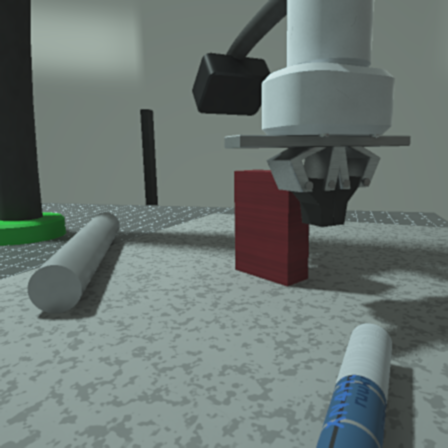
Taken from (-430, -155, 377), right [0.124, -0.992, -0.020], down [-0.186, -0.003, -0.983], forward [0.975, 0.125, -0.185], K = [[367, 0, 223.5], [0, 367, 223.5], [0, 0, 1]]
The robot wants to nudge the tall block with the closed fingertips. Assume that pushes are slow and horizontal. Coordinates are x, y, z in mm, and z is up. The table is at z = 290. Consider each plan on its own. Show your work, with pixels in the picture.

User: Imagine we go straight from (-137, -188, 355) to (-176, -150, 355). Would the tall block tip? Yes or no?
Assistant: Center of mass: (270, 223)
Path: (313, 181) to (262, 186)
The push is 65 mm up, and the edge of the base is 11 mm past the center of mass.
Tipping takes table friction over about 0.2, and most tables have more.
Answer: Yes

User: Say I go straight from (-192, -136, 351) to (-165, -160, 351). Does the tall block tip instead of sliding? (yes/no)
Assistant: Center of mass: (270, 223)
Path: (241, 193) to (277, 189)
The push is 61 mm up, and the edge of the base is 11 mm past the center of mass.
Tipping takes table friction over about 0.2, and most tables have more.
Answer: yes
